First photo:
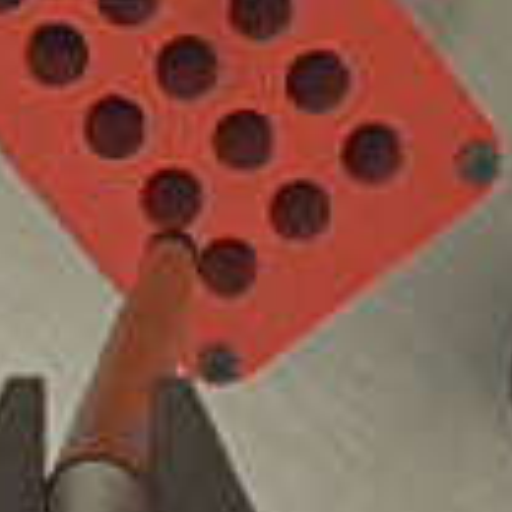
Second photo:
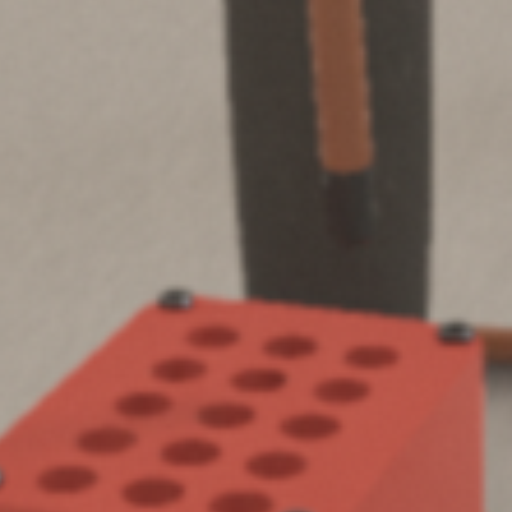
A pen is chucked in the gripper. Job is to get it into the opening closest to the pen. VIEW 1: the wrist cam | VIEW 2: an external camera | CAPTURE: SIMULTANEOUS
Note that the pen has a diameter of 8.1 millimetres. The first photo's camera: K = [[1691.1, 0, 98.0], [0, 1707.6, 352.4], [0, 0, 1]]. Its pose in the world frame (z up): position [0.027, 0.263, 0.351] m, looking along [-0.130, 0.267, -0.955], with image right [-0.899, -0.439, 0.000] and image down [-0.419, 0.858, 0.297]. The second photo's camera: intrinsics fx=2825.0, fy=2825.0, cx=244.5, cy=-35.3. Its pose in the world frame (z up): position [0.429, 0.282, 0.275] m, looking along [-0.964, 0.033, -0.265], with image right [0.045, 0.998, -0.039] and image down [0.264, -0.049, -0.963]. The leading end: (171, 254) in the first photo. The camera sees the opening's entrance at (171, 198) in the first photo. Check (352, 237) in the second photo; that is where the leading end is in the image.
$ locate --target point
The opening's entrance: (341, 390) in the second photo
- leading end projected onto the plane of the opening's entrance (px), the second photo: (357, 389)
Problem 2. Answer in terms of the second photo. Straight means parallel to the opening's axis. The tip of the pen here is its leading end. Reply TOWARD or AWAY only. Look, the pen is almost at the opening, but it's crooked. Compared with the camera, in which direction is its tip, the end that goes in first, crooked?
AWAY
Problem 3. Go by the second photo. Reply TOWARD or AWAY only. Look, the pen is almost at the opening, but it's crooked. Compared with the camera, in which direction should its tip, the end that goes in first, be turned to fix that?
TOWARD
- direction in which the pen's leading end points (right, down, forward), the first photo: [0.09, -0.20, 0.98]
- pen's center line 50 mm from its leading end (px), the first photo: (153, 314)
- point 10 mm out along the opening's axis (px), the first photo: (174, 211)
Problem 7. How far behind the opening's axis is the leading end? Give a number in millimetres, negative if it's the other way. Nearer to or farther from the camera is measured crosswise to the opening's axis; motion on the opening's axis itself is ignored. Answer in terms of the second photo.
0.2
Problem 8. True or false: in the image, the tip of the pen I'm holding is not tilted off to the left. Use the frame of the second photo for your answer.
True
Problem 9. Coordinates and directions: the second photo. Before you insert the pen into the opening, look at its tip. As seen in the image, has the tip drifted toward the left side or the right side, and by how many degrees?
The right side, 2 degrees
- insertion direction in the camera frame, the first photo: [0.00, -0.30, 0.95]
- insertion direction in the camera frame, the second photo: [0.04, 0.96, 0.27]
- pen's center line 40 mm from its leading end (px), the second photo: (335, 16)
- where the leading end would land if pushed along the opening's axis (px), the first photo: (164, 213)
